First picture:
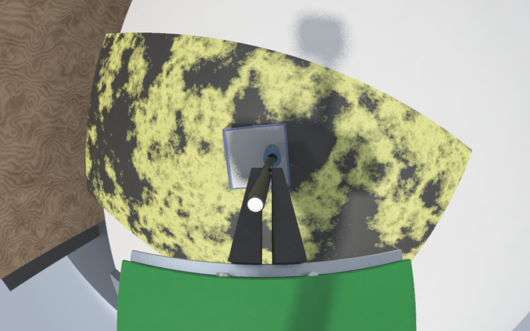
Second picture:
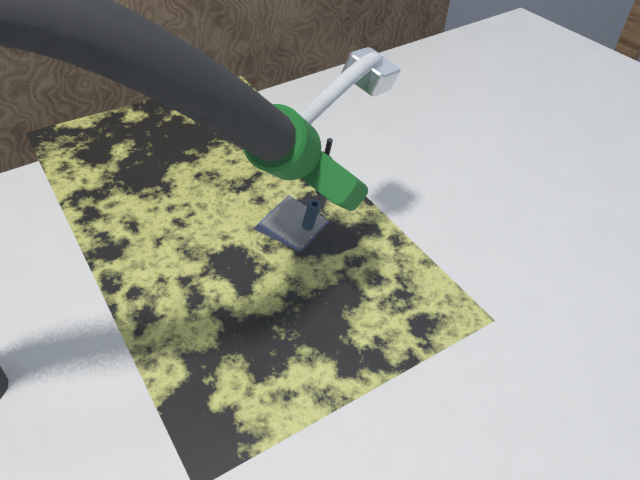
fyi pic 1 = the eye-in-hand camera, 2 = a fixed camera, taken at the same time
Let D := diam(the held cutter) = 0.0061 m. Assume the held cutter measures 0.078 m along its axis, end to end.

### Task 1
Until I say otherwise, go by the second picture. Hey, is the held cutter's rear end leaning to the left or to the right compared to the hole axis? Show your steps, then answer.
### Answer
Leading end at (317,193)
50 mm back along its center line: (325,160)
If it were straight, that would be at (328,161)
The difference has a component of 3.0 px to the left
At about 0.96 px/mm, that's 3.0 / 0.96 = 3.1 mm
Its rear end leans asin(3.1 / 50) = 4° that way, so its leading end points to the right
So: left
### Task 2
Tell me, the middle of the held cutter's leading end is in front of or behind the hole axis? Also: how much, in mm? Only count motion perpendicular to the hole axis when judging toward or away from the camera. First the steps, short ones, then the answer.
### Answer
Leading end at (317,193), hole at (314,203)
Gap along the axis ≈ 14.6 mm
Pushed straight in, it lands at (315,202)
Its miss has a component of 1.5 px away from the viewer
Scale that way ≈ 0.64 px/mm
Offset = 1.5 / 0.64 = 2.3 mm
So: 2.3 mm behind
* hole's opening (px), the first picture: (272,158)
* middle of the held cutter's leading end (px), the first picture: (271,159)
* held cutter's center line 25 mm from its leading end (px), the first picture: (268,167)
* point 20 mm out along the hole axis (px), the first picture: (272,163)
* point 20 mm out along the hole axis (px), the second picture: (318,191)
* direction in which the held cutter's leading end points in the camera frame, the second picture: [-0.16, 0.64, 0.75]
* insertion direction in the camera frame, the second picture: [-0.22, 0.61, 0.76]
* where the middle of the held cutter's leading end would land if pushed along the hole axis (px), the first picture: (271,155)
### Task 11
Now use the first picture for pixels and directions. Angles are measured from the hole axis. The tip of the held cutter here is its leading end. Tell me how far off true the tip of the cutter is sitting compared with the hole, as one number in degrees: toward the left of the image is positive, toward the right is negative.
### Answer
-3°
